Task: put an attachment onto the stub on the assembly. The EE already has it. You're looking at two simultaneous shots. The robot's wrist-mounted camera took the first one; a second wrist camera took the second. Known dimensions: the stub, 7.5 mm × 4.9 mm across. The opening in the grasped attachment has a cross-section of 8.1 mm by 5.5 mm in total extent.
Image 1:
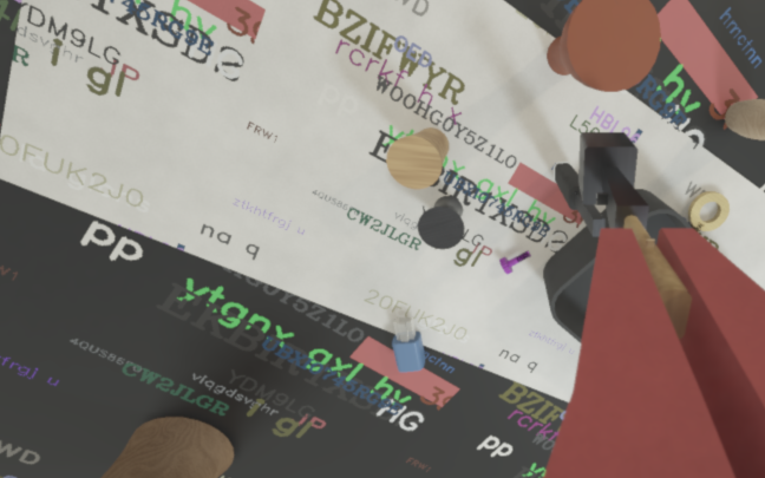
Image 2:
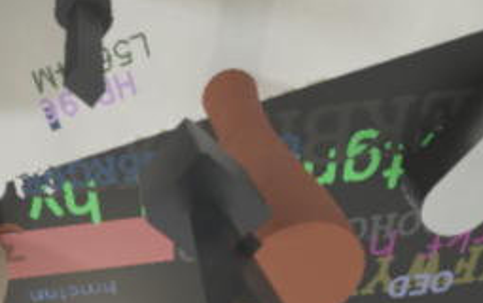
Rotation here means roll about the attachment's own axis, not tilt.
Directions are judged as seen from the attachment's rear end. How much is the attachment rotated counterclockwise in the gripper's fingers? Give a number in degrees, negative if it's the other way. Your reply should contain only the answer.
0
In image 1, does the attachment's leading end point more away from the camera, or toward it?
away
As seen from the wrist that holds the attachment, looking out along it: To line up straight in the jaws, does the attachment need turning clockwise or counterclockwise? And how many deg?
0 degrees
